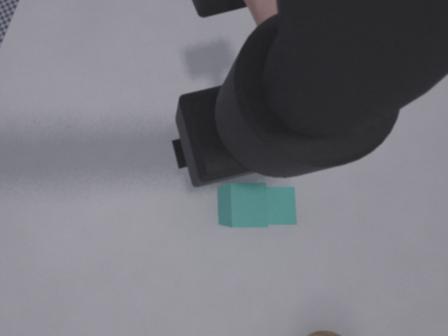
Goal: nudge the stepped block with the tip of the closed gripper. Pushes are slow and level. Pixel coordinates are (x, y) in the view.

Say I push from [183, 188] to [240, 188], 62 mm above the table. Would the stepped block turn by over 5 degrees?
Yes
